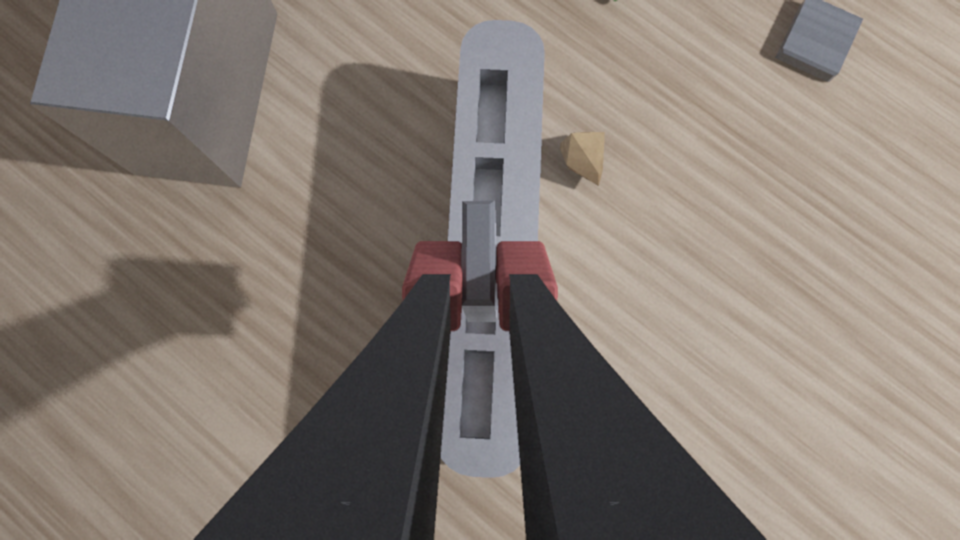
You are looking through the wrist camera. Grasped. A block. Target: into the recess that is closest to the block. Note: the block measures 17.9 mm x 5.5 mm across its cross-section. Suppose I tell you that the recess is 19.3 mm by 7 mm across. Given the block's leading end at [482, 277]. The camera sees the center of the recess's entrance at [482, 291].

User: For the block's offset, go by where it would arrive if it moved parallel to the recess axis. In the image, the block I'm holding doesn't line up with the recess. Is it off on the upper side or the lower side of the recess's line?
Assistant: lower

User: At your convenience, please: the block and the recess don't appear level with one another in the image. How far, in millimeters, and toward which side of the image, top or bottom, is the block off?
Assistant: Toward the bottom, 1 mm

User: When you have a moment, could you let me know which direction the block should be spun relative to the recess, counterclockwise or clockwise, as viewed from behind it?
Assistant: Clockwise

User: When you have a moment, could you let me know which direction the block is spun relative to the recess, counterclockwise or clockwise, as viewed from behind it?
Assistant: Counterclockwise
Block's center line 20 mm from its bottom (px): [478, 254]
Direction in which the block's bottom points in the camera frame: [0.03, 0.21, 0.98]
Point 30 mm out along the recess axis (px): [483, 264]
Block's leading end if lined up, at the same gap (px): [482, 273]
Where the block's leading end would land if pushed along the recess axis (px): [481, 295]
